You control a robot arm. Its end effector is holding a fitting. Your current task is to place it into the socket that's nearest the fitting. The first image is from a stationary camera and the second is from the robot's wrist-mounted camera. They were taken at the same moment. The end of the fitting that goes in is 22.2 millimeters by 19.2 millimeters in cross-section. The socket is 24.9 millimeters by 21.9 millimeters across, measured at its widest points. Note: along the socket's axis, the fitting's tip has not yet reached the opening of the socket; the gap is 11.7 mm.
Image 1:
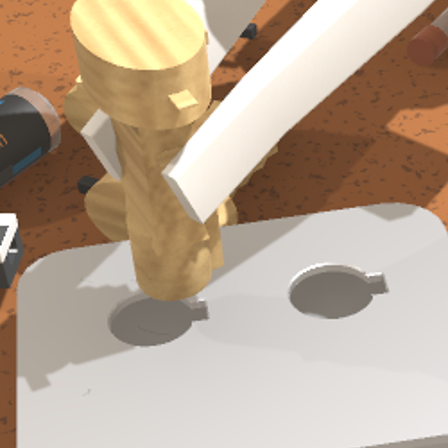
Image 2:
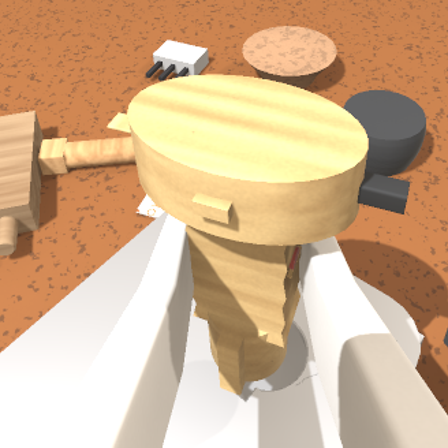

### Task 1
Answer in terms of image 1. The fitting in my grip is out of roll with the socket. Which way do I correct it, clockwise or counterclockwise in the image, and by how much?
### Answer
Clockwise, by 18°.
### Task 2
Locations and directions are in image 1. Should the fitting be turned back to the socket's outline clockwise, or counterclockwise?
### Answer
clockwise
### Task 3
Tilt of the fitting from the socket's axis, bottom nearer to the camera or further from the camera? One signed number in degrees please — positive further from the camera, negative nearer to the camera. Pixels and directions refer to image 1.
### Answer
0
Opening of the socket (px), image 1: x=151, y=316
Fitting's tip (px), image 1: x=174, y=277
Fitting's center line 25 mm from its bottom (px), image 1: x=162, y=197
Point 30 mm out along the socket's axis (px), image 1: x=136, y=223
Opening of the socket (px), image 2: x=266, y=348
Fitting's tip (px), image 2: x=248, y=344
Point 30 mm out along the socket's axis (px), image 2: x=266, y=281
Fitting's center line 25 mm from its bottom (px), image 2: x=246, y=284
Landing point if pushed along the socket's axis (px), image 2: x=249, y=368
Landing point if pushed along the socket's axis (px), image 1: x=179, y=312
